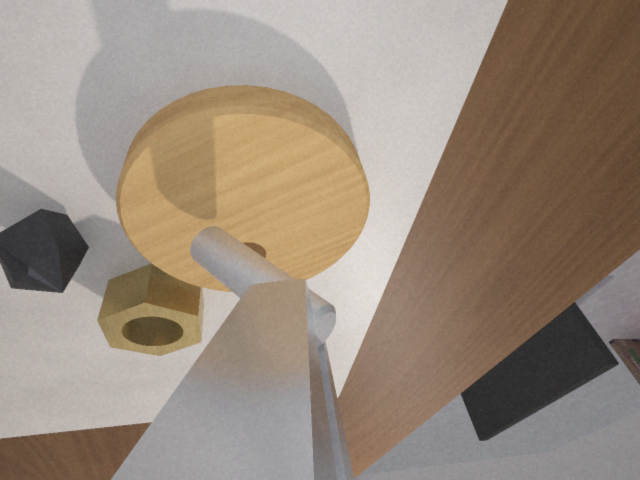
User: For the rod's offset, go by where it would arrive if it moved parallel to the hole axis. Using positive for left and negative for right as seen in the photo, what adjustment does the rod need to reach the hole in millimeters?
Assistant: -14.3 mm
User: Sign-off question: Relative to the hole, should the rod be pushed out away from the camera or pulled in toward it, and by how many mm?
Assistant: Out away from the camera, 14.0 mm
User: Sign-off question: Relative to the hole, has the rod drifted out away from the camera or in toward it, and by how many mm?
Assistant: In toward the camera, 14.0 mm
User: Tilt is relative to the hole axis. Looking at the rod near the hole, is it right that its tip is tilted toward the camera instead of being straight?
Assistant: No
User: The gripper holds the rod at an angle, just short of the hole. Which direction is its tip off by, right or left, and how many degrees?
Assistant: Left, 35.3 degrees
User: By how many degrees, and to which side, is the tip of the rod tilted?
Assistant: 35.3° to the left
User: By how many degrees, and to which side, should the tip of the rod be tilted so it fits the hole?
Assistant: 35.3° to the right
